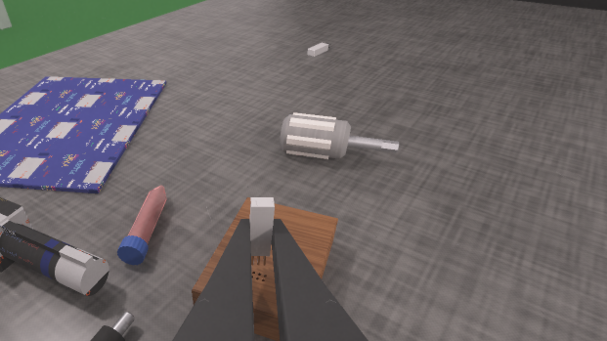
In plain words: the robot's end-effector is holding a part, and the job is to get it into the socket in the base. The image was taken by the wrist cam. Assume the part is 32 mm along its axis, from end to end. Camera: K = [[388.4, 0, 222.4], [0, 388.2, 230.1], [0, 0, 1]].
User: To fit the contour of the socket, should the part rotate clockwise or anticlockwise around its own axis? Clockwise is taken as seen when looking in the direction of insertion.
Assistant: Clockwise
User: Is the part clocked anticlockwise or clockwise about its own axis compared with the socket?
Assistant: Anticlockwise
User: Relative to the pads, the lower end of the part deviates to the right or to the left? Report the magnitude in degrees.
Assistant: Left, 1 degree
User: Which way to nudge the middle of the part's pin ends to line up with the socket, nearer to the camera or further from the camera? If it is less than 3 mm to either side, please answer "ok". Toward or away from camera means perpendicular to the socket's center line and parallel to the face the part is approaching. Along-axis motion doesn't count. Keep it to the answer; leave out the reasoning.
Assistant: Nearer
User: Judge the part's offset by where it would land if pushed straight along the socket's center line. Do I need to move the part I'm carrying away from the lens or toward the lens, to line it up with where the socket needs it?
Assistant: I need to move it toward the lens.
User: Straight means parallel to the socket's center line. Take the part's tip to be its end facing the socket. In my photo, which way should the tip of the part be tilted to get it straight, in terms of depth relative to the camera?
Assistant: Away from the camera
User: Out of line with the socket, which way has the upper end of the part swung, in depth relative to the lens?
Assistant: Away from the lens
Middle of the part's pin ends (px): (258, 262)
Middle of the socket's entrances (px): (258, 276)
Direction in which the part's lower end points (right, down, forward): [0.01, 0.76, 0.65]
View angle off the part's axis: 45 degrees
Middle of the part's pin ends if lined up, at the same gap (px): (258, 270)
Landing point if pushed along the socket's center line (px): (257, 268)
